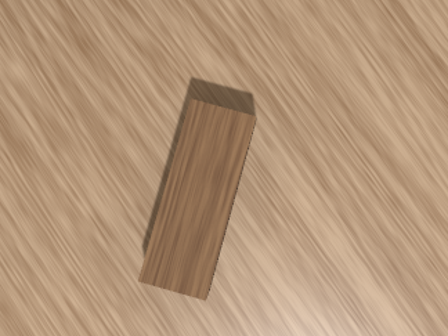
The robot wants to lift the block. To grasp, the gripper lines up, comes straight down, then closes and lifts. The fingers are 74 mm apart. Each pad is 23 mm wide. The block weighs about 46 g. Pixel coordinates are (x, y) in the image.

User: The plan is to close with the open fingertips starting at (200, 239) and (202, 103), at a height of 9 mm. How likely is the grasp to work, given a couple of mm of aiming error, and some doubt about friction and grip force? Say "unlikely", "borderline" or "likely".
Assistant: unlikely
